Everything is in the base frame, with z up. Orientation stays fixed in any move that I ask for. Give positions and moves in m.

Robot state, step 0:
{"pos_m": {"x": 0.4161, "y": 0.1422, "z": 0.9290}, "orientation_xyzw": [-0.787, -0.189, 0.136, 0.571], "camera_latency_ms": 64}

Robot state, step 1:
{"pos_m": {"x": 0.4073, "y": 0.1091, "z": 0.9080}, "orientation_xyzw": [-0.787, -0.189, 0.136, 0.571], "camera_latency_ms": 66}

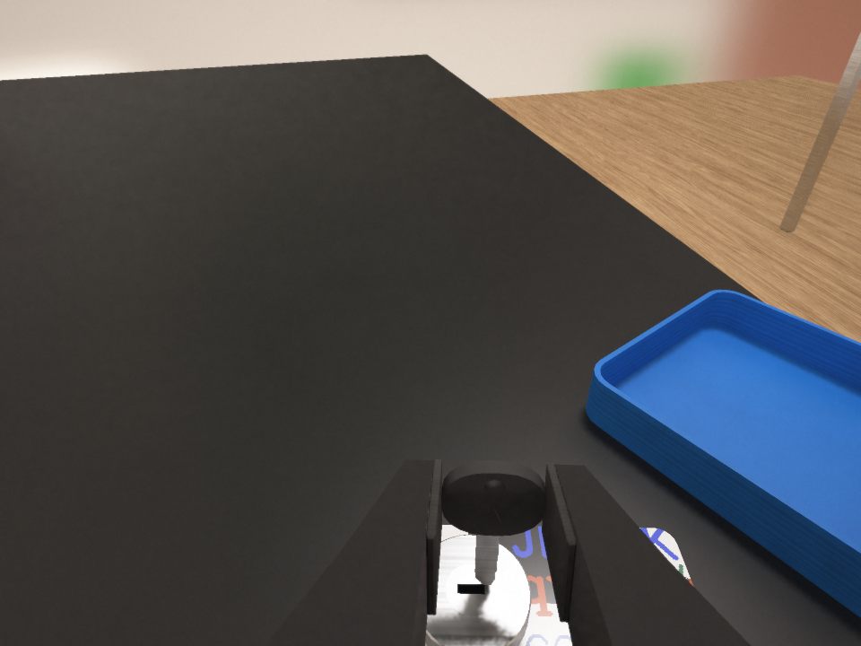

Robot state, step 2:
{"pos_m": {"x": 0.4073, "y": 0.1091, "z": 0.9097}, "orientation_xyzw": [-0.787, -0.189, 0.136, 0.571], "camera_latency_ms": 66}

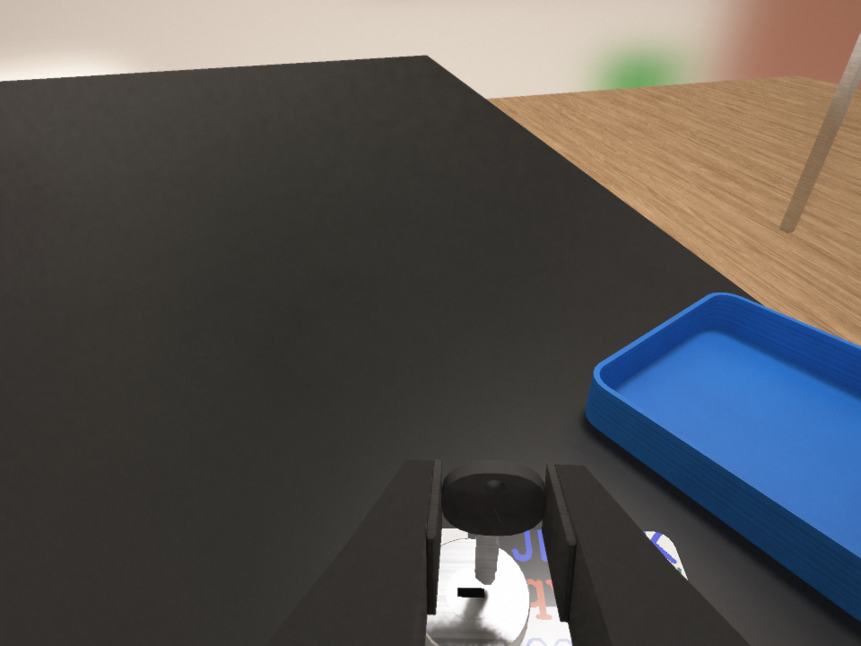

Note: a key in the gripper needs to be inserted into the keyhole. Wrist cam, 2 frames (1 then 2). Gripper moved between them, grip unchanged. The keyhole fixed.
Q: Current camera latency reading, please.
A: 66 ms
